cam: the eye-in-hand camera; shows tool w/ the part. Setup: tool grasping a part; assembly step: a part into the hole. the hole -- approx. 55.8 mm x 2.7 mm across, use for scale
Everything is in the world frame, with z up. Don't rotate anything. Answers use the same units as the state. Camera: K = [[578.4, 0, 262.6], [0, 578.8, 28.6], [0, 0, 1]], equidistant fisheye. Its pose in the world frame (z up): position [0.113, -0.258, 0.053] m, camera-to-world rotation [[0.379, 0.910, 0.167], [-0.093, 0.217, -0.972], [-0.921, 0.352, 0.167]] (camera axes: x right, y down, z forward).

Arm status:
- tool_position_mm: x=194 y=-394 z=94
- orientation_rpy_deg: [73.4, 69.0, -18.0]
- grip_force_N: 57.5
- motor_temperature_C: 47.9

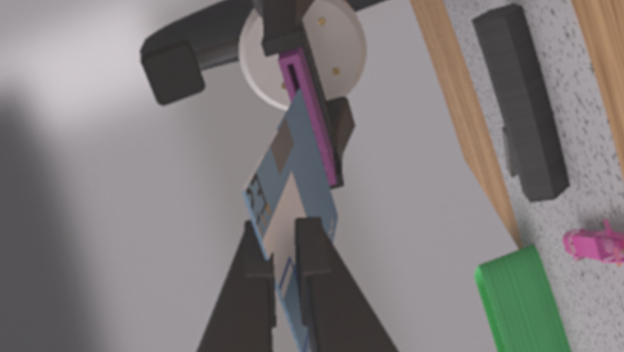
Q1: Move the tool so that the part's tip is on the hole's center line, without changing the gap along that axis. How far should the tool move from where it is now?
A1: x=-2 y=0 z=3
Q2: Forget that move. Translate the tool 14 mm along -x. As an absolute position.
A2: x=180 y=-394 z=94
